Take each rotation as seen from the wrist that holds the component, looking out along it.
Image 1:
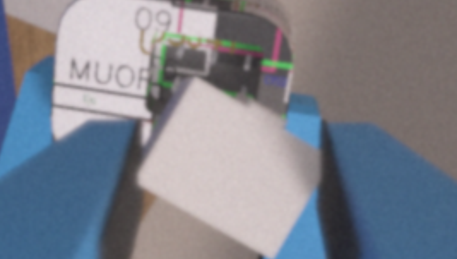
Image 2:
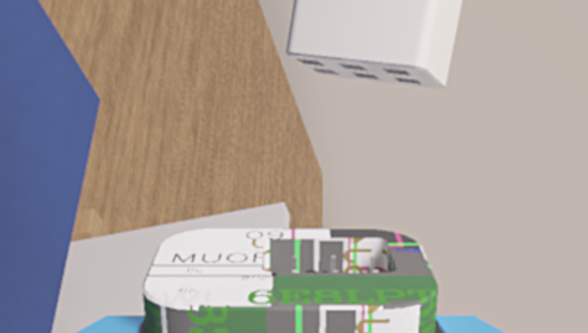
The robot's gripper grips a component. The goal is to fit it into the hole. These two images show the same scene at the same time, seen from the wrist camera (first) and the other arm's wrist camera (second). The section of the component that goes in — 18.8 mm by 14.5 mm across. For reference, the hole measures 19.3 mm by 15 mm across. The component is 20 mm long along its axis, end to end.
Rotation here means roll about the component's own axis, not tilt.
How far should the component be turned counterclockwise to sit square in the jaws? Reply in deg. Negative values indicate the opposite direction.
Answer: 30
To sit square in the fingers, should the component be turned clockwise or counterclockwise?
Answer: Counterclockwise
